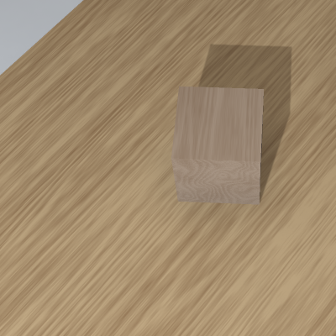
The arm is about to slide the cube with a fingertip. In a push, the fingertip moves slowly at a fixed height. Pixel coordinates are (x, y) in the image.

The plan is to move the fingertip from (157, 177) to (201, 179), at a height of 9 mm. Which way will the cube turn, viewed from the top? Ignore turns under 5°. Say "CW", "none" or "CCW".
CCW
